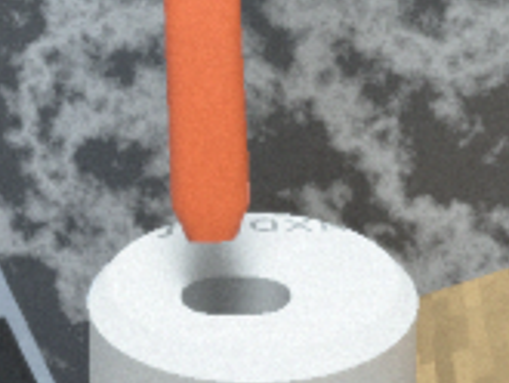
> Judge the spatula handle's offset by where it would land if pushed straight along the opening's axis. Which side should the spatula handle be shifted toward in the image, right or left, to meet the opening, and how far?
Right, 2.7 mm
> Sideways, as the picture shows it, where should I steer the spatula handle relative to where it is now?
Further right
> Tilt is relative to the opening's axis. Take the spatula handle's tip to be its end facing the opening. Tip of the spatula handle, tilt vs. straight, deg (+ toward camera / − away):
16°
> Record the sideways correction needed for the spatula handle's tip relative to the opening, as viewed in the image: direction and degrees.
Left, 2°
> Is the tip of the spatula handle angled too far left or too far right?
Too far right
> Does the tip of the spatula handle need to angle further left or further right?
Further left
